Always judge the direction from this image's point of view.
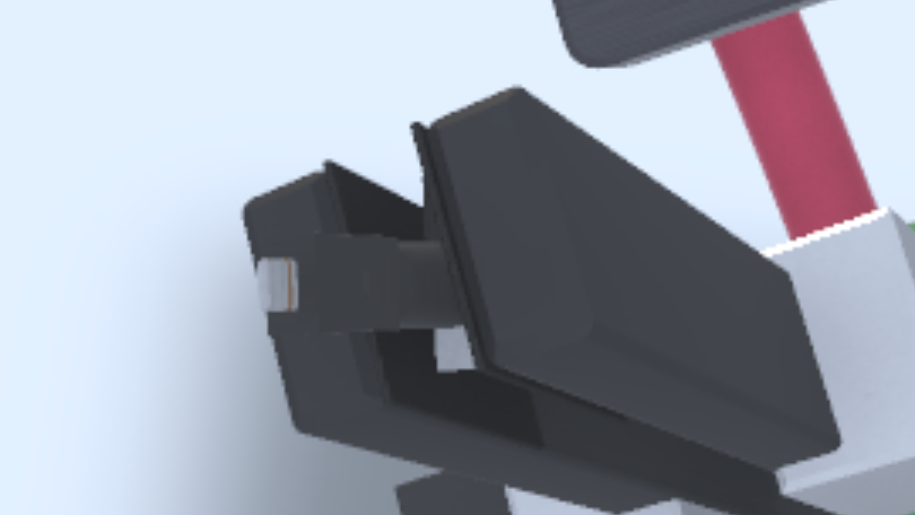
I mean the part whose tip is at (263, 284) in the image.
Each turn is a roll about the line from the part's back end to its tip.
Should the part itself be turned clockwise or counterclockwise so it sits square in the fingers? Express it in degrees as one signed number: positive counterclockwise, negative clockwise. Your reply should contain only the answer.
17
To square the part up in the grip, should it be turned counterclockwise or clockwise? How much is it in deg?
Counterclockwise, 17 degrees
